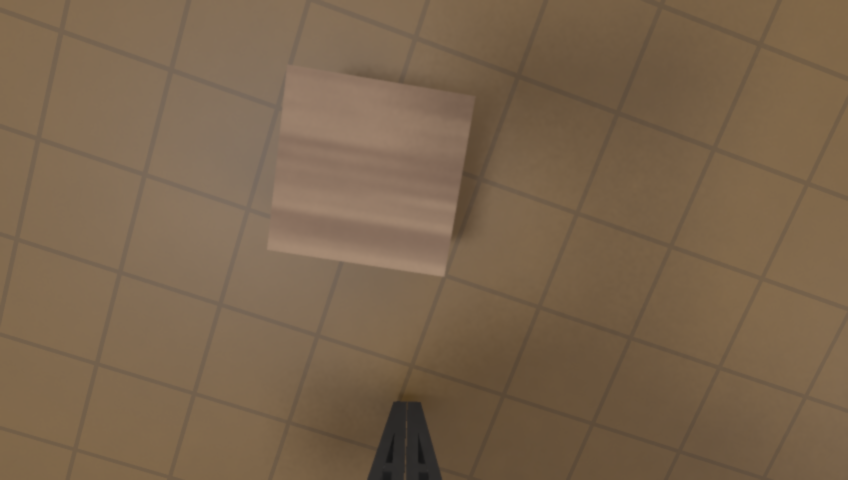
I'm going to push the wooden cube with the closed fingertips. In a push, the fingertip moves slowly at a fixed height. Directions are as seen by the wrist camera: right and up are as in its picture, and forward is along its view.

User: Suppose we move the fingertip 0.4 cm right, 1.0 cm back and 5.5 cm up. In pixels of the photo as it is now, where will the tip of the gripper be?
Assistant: [420, 221]

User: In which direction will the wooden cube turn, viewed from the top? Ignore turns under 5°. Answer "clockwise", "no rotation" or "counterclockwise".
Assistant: counterclockwise
